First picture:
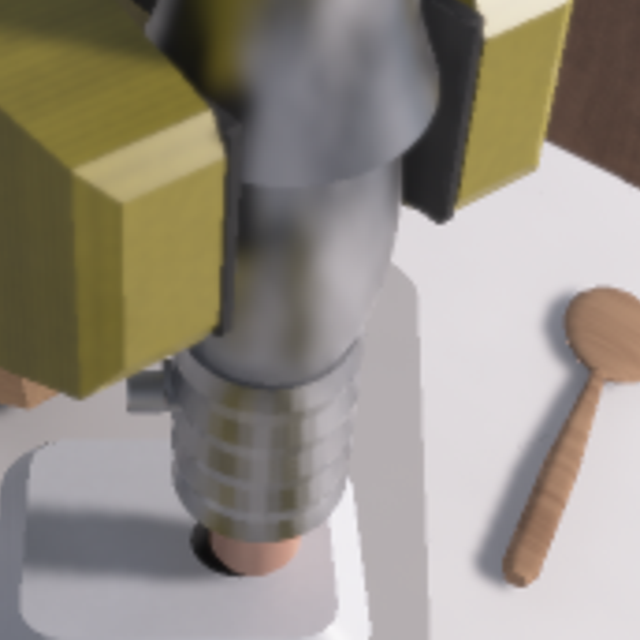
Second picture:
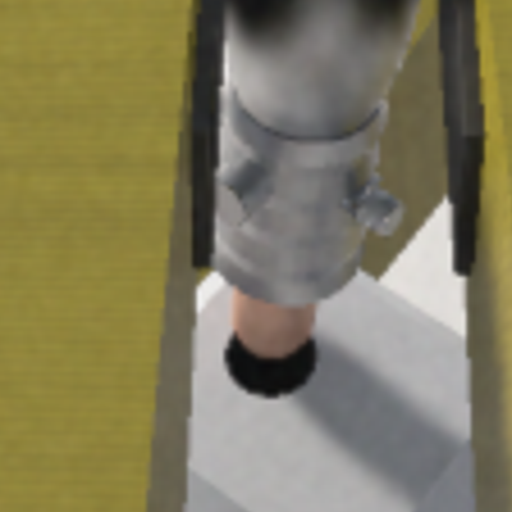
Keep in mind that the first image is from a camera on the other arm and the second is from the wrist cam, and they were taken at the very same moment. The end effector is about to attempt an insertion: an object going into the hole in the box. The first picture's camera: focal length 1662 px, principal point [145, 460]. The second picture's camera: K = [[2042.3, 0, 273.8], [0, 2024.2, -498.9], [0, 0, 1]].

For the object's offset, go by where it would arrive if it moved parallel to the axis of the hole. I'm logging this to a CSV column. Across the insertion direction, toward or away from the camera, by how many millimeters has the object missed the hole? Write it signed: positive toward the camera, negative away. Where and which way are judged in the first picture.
1.1
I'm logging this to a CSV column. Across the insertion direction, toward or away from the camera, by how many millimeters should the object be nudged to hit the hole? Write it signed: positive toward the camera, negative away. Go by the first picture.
-1.1
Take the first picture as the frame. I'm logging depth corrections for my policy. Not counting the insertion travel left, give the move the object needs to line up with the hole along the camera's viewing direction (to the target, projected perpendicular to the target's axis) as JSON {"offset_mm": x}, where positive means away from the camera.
{"offset_mm": 1.1}
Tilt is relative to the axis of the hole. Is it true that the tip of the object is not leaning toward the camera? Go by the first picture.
Yes
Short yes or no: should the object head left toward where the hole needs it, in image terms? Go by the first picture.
Yes
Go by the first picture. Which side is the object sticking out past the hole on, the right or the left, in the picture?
right
